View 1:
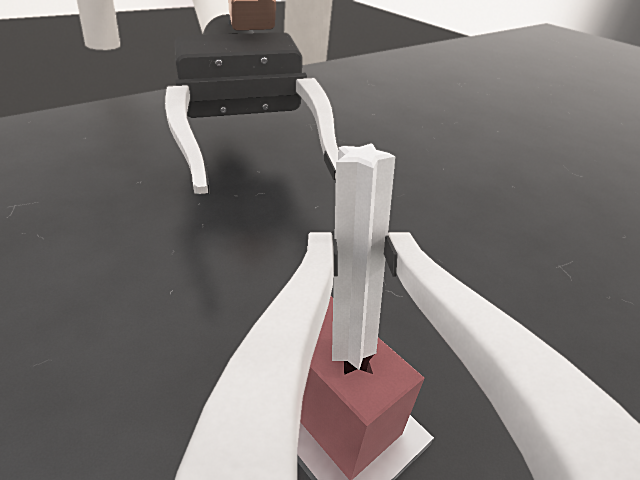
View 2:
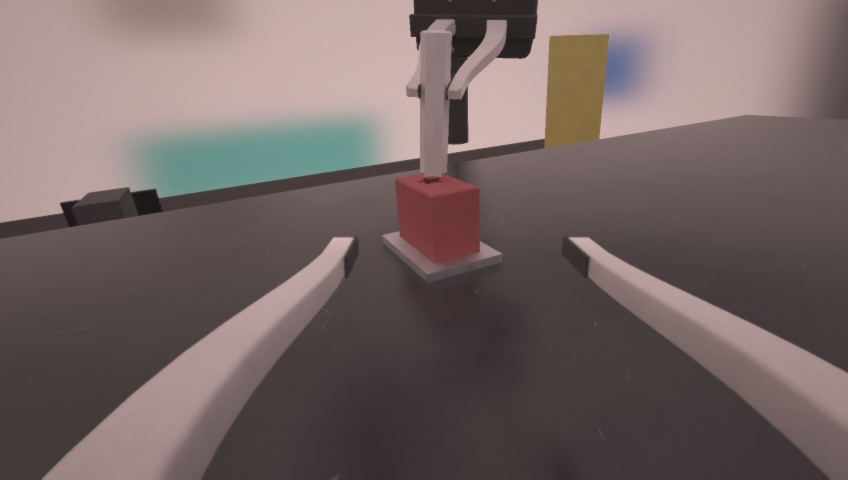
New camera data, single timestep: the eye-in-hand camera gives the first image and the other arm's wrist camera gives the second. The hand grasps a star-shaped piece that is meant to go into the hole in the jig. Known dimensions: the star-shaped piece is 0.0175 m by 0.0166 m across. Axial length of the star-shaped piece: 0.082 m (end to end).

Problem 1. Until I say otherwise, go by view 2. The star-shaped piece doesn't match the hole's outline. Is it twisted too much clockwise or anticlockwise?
clockwise
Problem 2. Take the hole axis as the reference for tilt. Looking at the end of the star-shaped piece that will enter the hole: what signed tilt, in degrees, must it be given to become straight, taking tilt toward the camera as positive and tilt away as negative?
6°
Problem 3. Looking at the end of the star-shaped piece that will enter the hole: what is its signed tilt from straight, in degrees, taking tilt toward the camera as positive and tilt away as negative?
-6°
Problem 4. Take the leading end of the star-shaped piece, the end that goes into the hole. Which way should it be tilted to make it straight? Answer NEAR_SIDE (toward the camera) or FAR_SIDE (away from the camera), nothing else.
NEAR_SIDE
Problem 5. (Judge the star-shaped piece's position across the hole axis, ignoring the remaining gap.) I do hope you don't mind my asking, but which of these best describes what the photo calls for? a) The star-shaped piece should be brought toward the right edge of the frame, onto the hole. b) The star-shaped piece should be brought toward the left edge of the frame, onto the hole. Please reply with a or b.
b
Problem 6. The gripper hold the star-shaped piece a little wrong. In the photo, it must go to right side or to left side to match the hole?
Left side
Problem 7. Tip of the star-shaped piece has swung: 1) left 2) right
1
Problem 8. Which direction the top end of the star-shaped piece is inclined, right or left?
It is inclined to the right.
